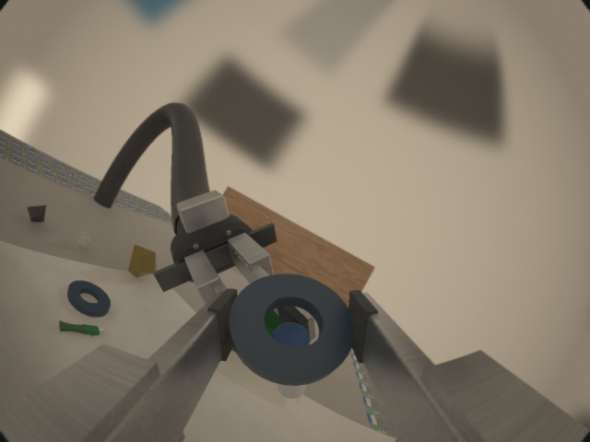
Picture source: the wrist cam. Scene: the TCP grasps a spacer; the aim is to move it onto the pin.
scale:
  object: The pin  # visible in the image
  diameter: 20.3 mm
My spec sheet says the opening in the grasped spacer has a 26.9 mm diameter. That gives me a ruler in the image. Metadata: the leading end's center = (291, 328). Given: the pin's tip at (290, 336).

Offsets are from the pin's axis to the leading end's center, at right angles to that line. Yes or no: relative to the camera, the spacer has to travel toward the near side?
No
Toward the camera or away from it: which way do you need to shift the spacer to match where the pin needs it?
Away
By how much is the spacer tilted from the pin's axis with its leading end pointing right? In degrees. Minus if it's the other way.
-10
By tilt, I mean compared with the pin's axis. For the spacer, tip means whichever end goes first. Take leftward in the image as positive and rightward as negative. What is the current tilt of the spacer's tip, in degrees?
10°
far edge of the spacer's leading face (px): (290, 283)
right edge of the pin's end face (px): (306, 336)
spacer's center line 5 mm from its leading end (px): (293, 323)
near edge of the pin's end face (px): (290, 350)
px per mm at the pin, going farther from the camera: 1.6
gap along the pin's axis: 12.4 mm
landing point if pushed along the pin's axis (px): (291, 339)
